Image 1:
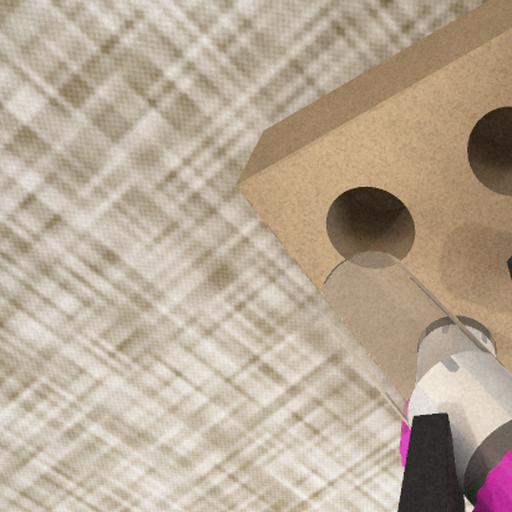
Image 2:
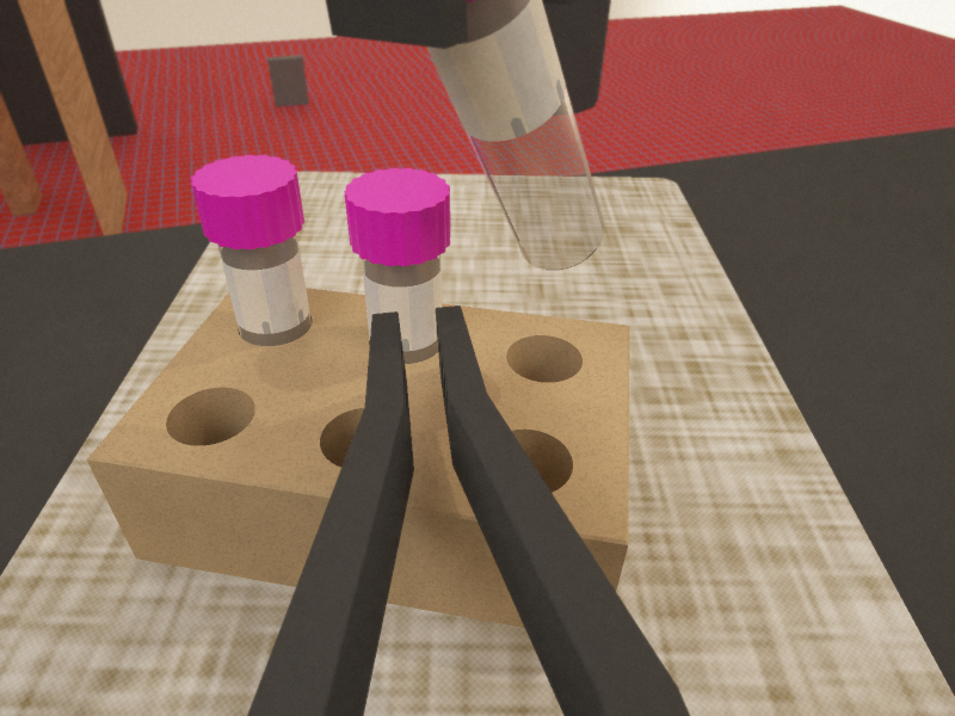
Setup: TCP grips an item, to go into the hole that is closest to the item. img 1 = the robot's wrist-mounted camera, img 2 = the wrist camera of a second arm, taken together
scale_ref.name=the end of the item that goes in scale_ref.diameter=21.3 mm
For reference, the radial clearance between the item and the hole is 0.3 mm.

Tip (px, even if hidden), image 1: (364, 294)
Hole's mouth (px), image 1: (371, 228)
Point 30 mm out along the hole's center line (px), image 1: (360, 283)
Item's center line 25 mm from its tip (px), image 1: (417, 353)
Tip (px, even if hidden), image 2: (562, 237)
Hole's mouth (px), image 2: (544, 357)
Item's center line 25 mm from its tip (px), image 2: (535, 164)
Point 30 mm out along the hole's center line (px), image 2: (553, 267)
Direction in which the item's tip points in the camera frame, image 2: [0.34, 0.48, 0.81]
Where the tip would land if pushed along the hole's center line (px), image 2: (548, 365)
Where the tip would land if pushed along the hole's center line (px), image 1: (378, 218)
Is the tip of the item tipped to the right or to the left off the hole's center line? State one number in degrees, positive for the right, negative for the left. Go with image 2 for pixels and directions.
+18
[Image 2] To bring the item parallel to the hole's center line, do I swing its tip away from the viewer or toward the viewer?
Toward
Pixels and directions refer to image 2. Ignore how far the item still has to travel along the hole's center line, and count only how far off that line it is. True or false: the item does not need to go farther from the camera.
False
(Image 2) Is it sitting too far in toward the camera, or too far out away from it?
Too far in toward the camera
